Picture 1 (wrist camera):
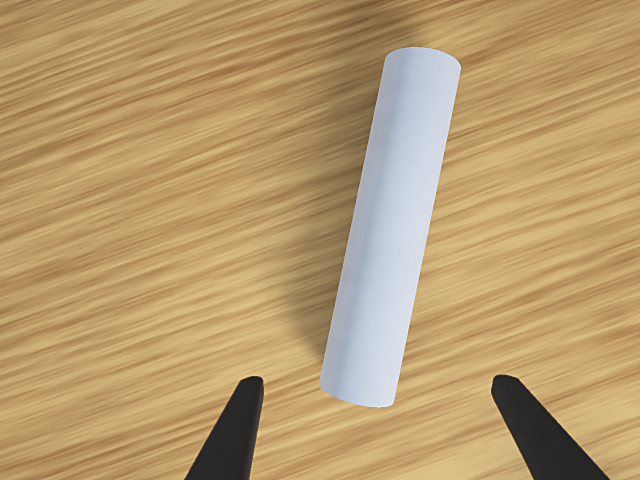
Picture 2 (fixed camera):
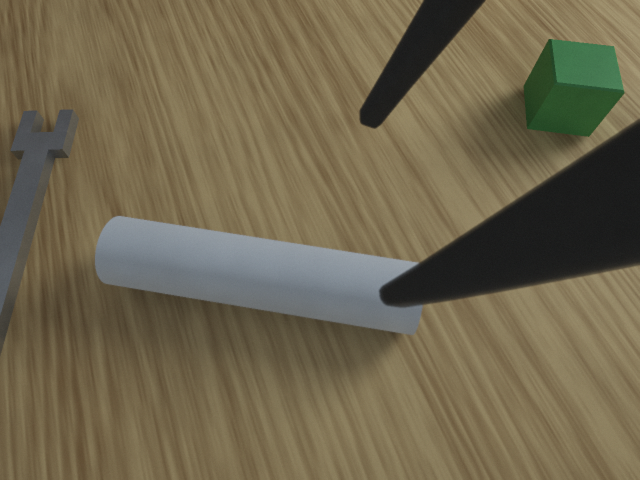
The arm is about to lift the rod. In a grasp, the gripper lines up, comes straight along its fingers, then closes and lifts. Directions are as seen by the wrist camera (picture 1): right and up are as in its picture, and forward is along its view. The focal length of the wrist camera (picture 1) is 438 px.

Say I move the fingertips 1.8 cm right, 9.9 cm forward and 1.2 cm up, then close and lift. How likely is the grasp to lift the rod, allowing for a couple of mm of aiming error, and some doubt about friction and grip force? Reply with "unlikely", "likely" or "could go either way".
likely

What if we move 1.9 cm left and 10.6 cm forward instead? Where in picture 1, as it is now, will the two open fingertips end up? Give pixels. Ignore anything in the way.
(252, 315) and (369, 314)

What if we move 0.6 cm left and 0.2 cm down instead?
(241, 392) and (470, 391)

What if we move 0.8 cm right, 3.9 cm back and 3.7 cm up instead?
(283, 242) and (634, 239)

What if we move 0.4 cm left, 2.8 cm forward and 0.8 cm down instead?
(261, 380) and (443, 379)

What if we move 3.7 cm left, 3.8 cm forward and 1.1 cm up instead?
(168, 317) and (338, 315)
